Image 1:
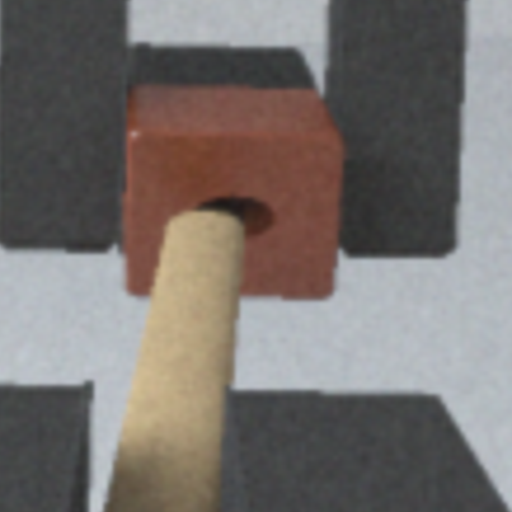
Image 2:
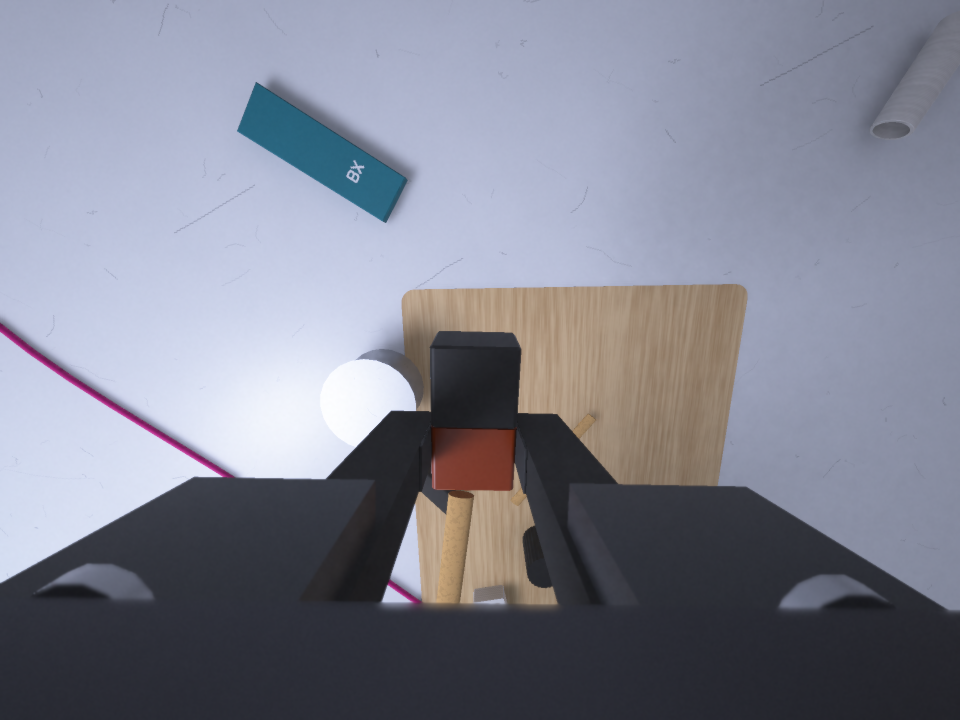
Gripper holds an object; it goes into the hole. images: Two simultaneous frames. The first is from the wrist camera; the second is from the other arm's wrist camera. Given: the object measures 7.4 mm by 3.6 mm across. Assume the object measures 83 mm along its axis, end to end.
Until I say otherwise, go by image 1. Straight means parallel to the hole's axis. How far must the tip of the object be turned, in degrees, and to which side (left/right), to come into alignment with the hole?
5 degrees, left
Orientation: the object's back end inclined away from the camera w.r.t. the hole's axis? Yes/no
No
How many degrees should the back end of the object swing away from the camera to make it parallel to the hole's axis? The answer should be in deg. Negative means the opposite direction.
3
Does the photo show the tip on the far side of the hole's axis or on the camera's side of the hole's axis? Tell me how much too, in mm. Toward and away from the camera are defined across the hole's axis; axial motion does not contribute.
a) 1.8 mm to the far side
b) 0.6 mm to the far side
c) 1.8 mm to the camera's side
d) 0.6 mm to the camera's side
c
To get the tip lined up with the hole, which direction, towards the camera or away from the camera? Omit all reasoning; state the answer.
Away
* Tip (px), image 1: [206, 229]
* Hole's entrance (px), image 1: [233, 217]
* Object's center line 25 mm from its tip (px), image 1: [192, 317]
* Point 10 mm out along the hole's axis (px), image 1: [240, 251]
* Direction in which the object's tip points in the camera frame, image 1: [0.01, -0.24, 0.97]
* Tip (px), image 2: [461, 494]
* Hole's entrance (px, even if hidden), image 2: [473, 471]
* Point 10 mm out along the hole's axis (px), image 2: [472, 501]
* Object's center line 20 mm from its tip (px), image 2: [454, 551]
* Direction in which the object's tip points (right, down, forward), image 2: [0.12, -0.96, -0.24]
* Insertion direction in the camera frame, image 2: [0.02, -0.96, -0.28]
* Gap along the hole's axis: 6.9 mm
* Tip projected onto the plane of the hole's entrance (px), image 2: [461, 473]
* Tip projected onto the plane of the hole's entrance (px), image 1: [202, 206]
